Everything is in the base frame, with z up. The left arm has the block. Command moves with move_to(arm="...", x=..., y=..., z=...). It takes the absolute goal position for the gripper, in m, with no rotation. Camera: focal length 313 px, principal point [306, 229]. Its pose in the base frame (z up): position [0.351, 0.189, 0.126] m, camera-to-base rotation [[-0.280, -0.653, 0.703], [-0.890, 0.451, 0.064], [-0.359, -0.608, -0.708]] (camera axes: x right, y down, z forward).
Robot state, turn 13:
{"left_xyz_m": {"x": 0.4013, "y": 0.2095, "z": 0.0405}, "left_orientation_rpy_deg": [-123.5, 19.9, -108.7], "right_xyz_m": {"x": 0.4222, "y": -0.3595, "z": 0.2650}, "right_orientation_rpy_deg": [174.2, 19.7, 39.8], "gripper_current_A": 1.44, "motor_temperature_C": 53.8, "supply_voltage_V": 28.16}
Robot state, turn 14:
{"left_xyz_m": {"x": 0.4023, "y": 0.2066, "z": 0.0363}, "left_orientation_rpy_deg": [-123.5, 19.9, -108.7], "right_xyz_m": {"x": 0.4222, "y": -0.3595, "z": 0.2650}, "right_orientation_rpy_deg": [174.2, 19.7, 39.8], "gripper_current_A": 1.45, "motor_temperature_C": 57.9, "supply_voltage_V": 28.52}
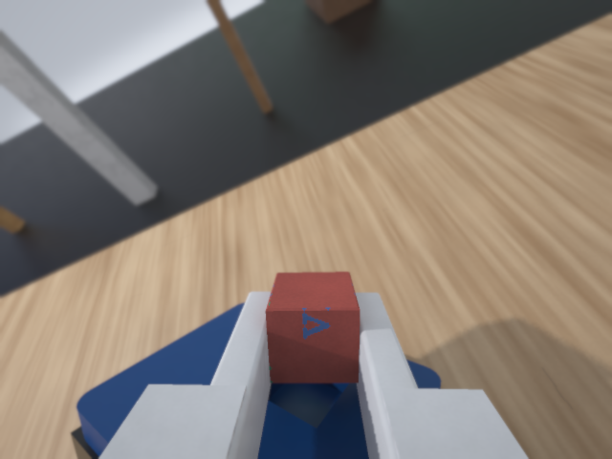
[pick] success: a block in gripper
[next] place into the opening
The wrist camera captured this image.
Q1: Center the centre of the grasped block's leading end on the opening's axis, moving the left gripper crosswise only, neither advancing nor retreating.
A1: move_to(arm="left", x=0.4049, y=0.2092, z=0.0363)
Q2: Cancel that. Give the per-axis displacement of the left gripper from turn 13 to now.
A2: {"x": 0.0010, "y": -0.0029, "z": -0.0042}
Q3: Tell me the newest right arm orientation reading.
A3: [174.2, 19.7, 39.8]
